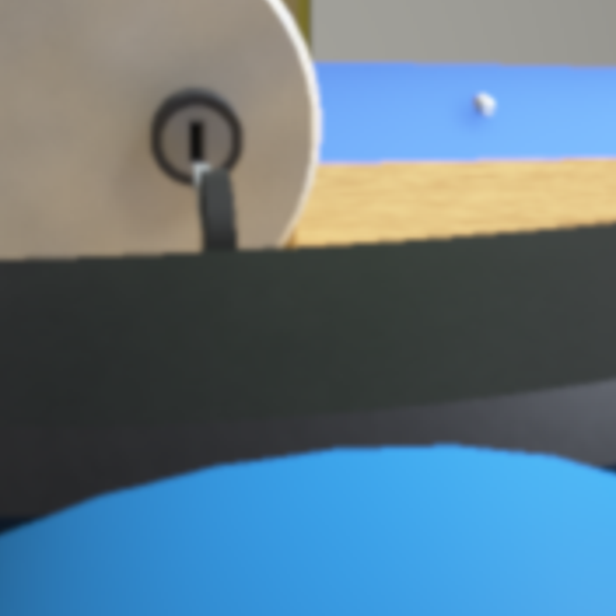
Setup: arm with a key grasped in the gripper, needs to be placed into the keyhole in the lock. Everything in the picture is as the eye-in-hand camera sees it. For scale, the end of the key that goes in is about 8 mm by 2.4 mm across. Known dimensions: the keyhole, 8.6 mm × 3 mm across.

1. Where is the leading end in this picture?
[201, 183]

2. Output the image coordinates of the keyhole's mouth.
[196, 141]

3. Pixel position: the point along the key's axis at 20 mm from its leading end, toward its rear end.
[208, 211]

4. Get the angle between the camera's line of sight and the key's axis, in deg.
12.9°

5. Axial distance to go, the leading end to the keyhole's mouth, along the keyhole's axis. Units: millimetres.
Unclear from nearly end-on: about 14 to 32 mm. A side view would help.

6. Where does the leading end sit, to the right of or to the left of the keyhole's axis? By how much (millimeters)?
0.0 mm

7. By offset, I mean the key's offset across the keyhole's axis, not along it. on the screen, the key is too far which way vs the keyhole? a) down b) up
a

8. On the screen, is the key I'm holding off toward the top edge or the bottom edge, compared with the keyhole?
bottom

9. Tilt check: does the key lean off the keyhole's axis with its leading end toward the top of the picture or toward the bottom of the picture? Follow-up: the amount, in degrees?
down, 1.9°
